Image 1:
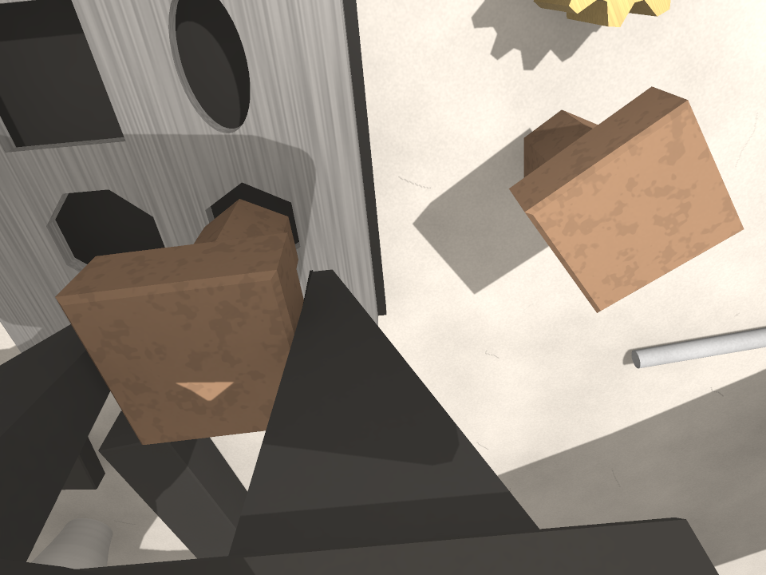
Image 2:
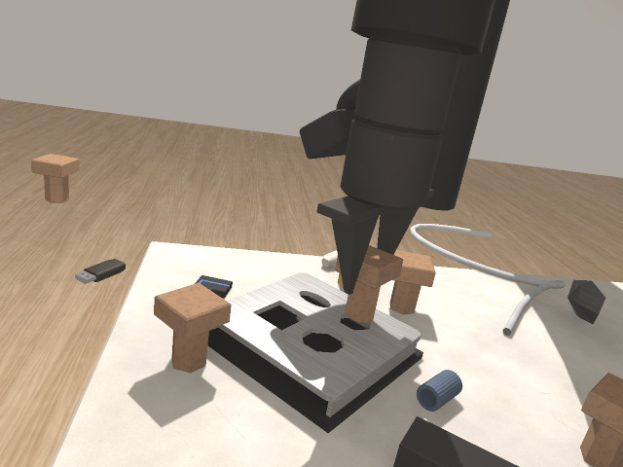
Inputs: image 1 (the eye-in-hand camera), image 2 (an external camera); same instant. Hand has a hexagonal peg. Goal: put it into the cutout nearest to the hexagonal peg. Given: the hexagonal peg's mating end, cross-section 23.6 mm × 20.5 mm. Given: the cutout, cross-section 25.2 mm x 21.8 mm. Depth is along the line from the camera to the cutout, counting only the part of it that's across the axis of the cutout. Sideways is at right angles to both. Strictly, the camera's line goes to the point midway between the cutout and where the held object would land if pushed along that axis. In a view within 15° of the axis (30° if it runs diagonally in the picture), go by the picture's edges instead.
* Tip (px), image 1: [252, 243]
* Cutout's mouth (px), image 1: [254, 228]
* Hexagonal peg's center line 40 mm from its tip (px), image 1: [209, 346]
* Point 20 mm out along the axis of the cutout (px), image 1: [235, 269]
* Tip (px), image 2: [359, 314]
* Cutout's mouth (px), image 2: [355, 321]
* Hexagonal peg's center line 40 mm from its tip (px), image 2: [369, 263]
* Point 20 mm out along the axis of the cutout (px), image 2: [360, 297]
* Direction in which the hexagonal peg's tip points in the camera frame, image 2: [-0.15, 0.93, 0.34]
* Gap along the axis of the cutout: 0.006 m
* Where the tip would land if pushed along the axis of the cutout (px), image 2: [357, 321]
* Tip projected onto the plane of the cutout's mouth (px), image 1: [257, 232]
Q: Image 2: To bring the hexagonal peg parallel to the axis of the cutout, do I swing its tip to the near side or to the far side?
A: Far side
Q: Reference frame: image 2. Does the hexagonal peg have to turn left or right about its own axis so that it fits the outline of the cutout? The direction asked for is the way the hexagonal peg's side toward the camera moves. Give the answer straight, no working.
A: Left
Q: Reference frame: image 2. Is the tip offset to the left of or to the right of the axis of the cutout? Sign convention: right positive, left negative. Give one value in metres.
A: 0.001
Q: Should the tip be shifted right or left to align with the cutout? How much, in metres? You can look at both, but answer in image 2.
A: Left, 0.001 m
